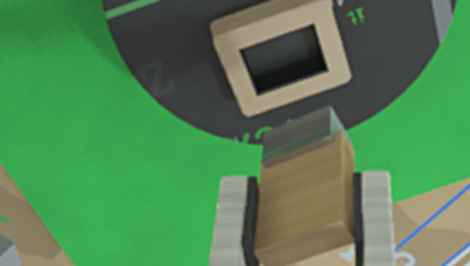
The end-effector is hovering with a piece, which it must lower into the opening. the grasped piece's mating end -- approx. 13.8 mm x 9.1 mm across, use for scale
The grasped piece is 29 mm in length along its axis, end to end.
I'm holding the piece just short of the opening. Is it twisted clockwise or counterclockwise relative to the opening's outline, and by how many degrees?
Counterclockwise, 11.1 degrees.

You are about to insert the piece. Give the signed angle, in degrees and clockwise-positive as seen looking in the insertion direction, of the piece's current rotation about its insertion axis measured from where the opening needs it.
-11.1°

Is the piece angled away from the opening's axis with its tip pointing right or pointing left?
Right

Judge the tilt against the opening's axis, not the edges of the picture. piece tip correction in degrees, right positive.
-11.8

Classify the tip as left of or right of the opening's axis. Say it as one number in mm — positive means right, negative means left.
0

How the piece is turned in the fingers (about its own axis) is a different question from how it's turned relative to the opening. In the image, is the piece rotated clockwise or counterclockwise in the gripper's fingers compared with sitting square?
counterclockwise

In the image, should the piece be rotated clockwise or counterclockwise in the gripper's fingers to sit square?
clockwise

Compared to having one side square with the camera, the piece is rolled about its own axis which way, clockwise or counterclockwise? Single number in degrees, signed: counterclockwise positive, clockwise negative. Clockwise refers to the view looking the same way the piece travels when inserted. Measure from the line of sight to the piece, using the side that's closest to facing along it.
29.0

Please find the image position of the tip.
(308, 135)

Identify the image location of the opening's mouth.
(284, 60)

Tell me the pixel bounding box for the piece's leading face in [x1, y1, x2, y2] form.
[266, 105, 349, 163]

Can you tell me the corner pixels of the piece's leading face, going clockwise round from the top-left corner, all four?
(266, 130), (329, 105), (349, 139), (288, 163)

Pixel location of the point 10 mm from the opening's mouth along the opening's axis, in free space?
(292, 84)

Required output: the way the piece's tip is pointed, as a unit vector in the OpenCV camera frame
[0.01, -0.74, 0.68]

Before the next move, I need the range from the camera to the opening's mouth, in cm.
17.7 cm

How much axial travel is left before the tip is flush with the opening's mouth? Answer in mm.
28 mm

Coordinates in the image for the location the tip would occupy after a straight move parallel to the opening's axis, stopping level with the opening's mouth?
(285, 62)
